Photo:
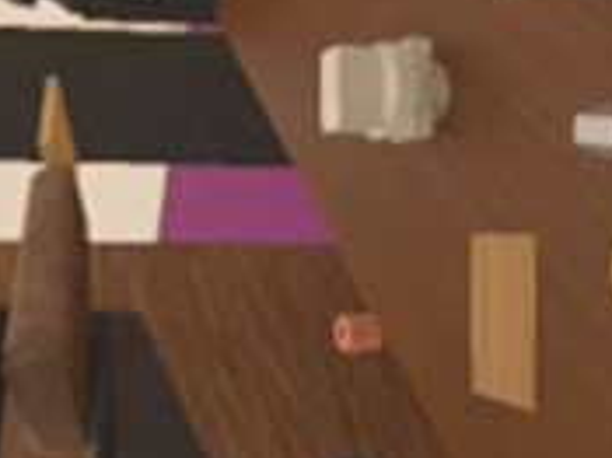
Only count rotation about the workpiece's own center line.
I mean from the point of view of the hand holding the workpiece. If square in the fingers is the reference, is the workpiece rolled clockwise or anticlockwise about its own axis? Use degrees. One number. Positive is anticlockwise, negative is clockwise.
16

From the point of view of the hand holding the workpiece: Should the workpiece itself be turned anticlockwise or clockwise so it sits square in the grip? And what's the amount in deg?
clockwise, 16 degrees
